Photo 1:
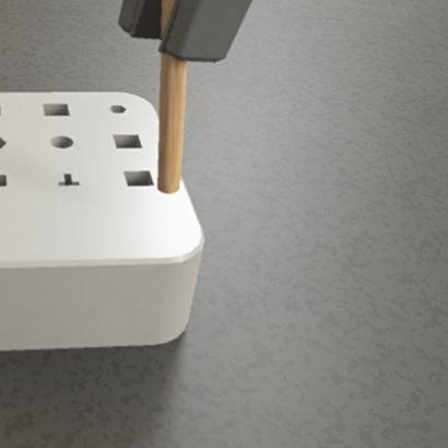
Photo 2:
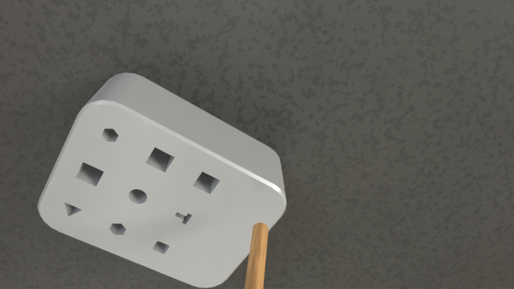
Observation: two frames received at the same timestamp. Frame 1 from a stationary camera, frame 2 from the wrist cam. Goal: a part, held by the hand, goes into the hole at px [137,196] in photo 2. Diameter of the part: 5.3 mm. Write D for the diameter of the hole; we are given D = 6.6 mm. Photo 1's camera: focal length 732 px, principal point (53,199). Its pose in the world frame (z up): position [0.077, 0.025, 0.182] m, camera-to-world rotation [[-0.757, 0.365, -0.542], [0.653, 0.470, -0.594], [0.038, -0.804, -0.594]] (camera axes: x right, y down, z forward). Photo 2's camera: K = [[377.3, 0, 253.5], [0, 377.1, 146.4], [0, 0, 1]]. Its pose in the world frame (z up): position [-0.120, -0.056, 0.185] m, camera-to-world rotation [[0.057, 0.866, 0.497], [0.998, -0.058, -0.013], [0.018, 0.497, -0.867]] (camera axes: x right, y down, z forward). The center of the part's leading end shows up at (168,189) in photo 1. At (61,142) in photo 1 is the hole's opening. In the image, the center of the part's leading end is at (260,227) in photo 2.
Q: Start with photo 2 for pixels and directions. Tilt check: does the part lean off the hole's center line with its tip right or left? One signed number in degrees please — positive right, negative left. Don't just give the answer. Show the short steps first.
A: Tip at (260,227)
20 mm back along its center line: (255,275)
If it were straight, that would be at (262,274)
The difference has a component of 7.0 px left
At about 3.35 px/mm, that's 7.0 / 3.35 = 2.1 mm
Its tail end leans asin(2.1 / 20) = 6° that way, so its tip points right
Final answer: 6
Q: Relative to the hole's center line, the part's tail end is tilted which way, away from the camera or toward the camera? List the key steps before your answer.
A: Tip at (260,227)
20 mm back along its center line: (255,275)
If it were straight, that would be at (262,274)
The difference has a component of 2.2 px away from the camera
At about 2.44 px/mm, that's 2.2 / 2.44 = 0.9 mm
Its tail end leans asin(0.9 / 20) = 3° that way, so its tip points toward the camera
Final answer: away
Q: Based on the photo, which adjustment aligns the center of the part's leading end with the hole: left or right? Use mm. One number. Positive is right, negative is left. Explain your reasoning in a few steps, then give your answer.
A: Tip at (260,227), hole at (137,196)
Gap along the axis ≈ 11.9 mm
Pushed straight in, it lands at (259,205)
Its miss has a component of 121.6 px right
Scale that way ≈ 2.77 px/mm
Offset = 121.6 / 2.77 = 43.9 mm
Final answer: -43.9
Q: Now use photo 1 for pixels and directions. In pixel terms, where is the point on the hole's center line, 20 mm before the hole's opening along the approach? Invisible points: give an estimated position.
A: (65,76)
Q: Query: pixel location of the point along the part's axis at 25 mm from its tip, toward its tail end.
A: (172,85)
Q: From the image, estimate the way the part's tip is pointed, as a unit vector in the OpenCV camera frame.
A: [0.05, 0.84, 0.53]
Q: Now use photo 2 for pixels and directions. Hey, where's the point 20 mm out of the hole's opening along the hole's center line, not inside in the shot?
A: (121,235)
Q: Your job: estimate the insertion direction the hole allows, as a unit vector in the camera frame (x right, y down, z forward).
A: [-0.02, -0.50, 0.87]
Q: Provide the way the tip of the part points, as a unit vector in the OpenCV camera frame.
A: [0.09, -0.52, 0.85]
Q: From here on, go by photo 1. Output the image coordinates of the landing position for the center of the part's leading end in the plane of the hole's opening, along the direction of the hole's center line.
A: (161,230)
